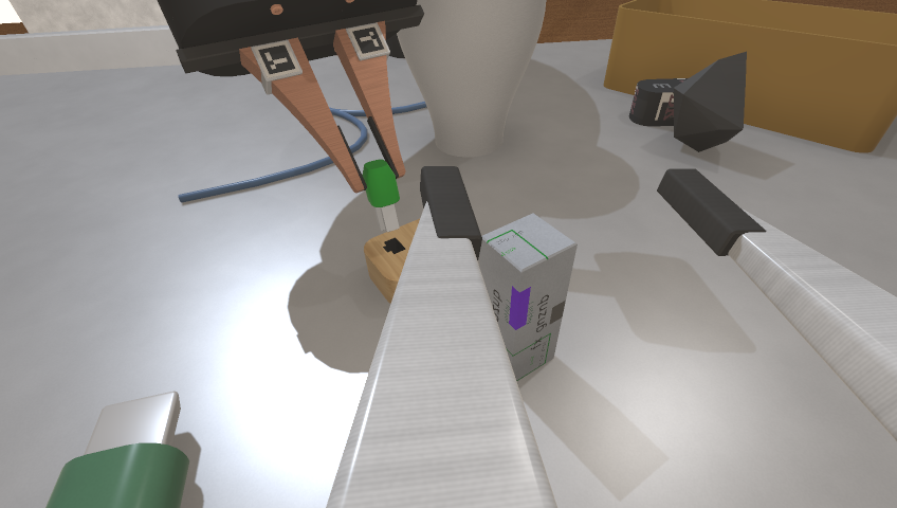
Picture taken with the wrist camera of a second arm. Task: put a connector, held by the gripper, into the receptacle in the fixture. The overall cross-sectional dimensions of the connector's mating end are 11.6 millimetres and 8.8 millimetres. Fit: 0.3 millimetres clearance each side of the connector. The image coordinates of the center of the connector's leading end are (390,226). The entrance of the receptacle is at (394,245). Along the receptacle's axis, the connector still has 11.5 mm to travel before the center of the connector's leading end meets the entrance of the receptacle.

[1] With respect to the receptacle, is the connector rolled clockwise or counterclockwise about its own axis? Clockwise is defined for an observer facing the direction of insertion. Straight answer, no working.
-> clockwise
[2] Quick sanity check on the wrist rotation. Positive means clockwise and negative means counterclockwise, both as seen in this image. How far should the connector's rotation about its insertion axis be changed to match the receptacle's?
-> -9°
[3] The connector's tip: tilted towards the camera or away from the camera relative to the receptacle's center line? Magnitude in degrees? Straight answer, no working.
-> towards, 10°
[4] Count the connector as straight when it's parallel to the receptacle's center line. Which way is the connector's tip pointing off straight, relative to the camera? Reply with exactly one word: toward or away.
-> toward
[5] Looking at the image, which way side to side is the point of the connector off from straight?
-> Right
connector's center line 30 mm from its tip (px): (377,171)
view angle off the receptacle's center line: 51°
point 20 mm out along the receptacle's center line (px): (390,214)
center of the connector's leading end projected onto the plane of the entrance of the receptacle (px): (392,243)
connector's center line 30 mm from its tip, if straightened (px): (382,175)
